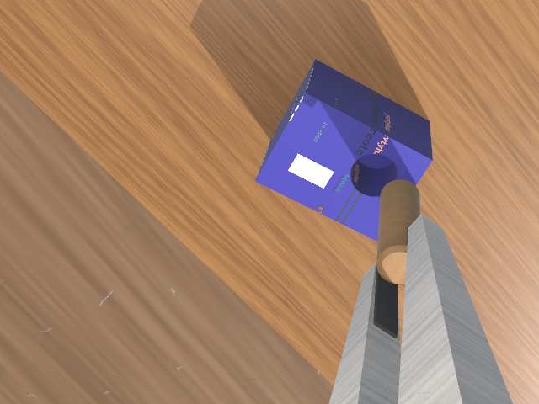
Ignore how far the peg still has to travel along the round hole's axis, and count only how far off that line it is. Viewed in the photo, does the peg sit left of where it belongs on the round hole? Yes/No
No

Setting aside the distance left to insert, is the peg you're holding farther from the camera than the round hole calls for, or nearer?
Farther
